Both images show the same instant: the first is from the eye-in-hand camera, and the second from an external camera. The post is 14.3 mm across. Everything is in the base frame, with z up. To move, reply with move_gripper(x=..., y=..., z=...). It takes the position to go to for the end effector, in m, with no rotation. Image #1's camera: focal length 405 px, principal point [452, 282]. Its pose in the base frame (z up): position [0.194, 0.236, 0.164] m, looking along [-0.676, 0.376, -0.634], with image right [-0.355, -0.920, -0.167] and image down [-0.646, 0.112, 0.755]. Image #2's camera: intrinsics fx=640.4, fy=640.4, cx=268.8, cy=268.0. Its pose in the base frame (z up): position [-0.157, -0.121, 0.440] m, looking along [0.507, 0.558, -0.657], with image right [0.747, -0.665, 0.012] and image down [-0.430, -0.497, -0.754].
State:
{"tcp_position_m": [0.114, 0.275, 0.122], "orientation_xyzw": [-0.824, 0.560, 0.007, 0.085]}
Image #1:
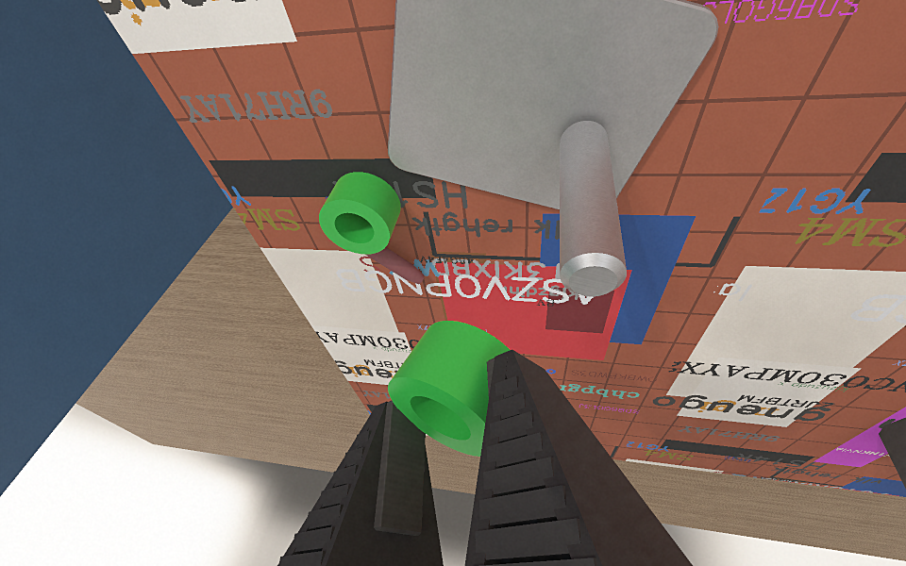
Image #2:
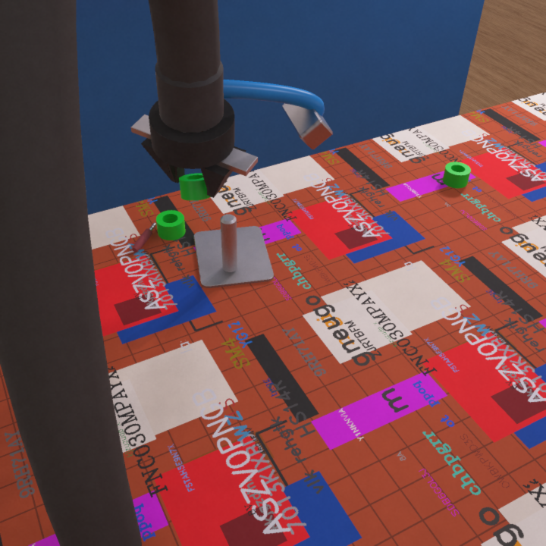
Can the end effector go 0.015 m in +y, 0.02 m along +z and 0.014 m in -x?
move_gripper(x=0.100, y=0.290, z=0.142)
